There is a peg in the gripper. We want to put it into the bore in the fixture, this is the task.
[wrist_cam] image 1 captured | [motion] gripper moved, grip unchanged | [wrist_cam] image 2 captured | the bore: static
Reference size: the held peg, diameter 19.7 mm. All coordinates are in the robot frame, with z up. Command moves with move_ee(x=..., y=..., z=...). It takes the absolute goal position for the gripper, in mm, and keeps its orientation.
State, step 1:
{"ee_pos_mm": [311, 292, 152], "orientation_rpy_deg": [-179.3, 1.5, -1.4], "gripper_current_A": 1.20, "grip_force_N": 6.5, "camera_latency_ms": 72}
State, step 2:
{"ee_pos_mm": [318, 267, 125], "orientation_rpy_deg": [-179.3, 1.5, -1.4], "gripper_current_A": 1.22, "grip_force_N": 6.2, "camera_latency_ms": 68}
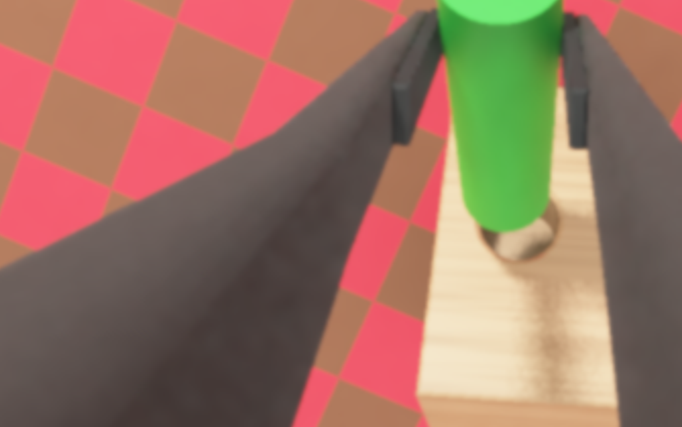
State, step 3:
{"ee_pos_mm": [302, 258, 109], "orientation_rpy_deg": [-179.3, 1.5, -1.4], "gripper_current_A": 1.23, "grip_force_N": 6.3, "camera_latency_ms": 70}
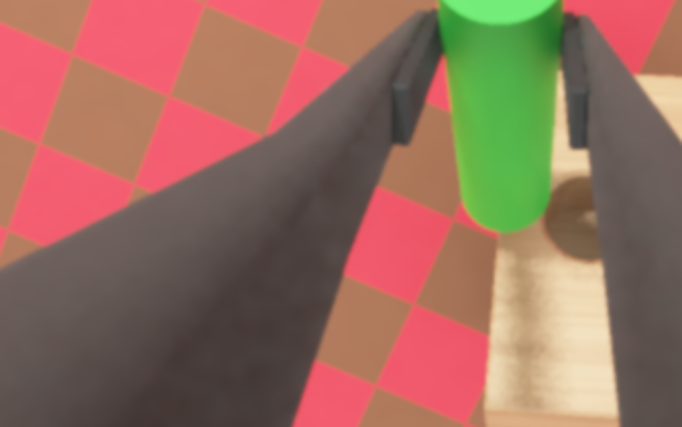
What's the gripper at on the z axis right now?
109 mm
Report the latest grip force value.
6.3 N
